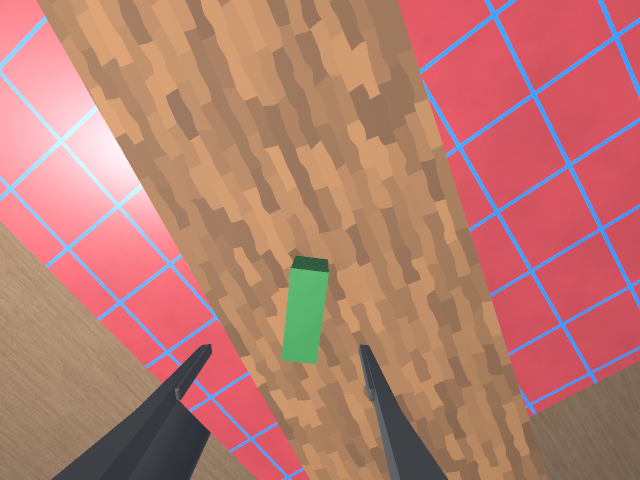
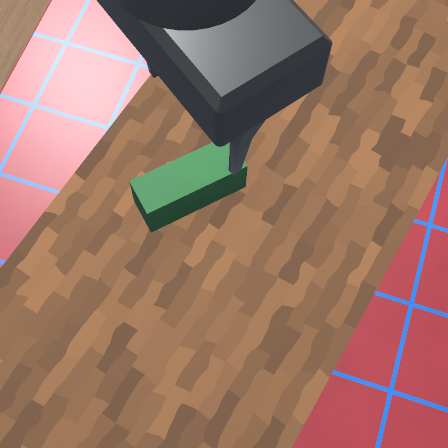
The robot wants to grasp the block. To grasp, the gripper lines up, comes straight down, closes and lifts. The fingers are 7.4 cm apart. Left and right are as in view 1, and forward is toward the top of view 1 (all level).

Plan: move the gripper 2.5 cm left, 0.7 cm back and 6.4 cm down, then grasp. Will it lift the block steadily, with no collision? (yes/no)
no

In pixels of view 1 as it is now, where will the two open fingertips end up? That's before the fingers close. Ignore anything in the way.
[217, 302] and [314, 302]

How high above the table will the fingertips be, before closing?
1.1 cm

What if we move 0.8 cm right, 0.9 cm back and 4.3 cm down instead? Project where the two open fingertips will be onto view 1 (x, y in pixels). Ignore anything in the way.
[252, 320] and [361, 320]

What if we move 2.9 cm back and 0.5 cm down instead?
[221, 388] and [355, 389]
